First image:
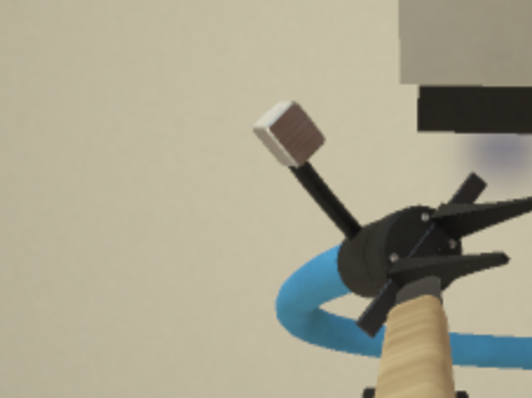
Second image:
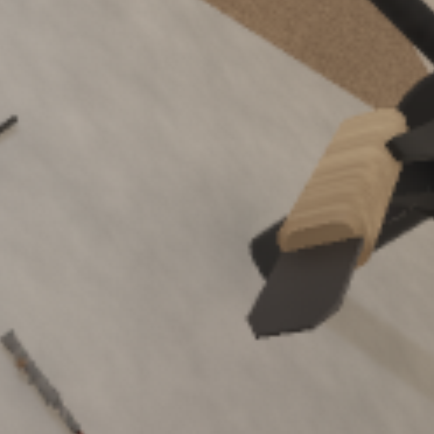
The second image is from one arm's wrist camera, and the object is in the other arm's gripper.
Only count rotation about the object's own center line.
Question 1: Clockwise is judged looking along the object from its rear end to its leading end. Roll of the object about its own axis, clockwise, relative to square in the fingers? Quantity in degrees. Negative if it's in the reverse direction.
-22.6
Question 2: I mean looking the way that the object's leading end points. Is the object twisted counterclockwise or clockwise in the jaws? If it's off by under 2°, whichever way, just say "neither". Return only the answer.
Counterclockwise
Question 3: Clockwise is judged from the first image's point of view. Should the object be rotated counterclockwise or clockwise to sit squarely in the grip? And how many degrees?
Clockwise, 22.6°
